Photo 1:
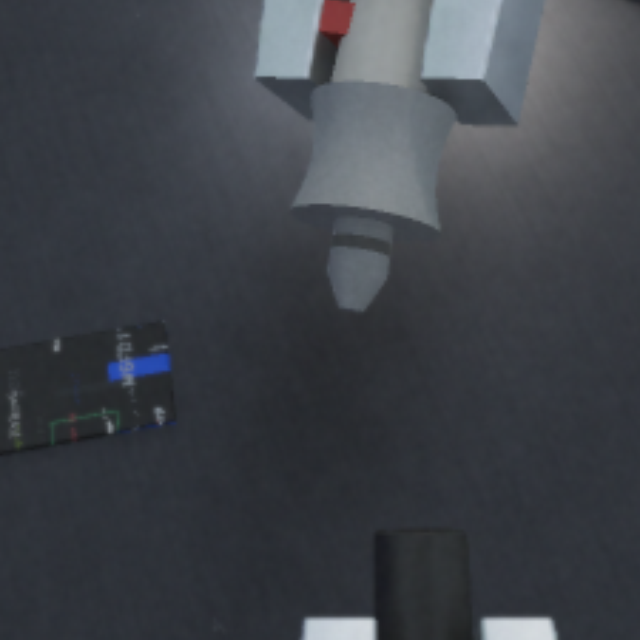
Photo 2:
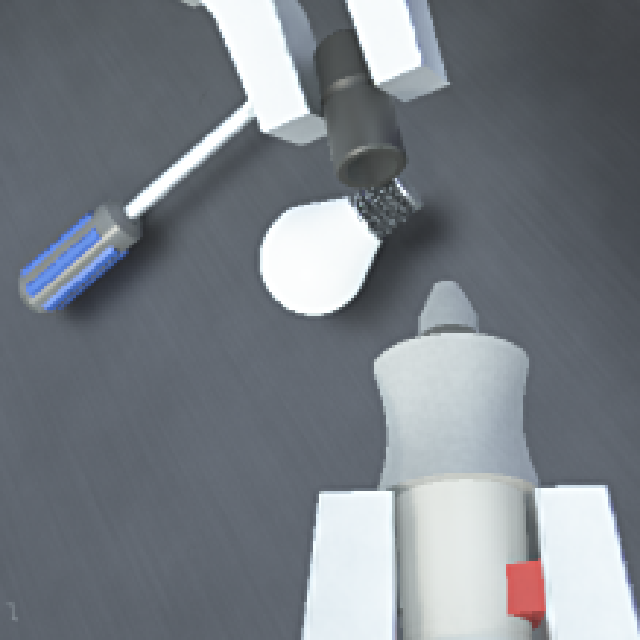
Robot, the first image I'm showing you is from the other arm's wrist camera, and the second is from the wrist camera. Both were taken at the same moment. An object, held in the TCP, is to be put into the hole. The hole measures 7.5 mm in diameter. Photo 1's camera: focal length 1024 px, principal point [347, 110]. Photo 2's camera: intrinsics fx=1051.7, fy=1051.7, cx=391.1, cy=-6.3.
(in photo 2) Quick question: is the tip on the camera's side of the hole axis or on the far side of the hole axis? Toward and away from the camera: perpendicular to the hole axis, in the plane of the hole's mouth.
camera's side

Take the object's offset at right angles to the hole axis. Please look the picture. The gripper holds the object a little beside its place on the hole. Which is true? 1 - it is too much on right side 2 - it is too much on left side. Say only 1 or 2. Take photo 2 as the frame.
1

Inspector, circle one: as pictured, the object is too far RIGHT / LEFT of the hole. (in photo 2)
Right

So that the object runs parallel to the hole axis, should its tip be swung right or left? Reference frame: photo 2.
left

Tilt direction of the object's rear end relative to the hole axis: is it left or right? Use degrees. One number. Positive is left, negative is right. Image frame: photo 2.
+10
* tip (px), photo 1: [351, 310]
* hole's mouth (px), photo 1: [420, 530]
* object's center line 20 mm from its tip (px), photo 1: [377, 145]
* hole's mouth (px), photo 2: [371, 168]
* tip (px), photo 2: [446, 286]
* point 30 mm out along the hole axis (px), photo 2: [416, 369]
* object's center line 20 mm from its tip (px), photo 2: [456, 454]
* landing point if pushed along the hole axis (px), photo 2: [406, 131]
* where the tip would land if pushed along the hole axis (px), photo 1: [353, 532]
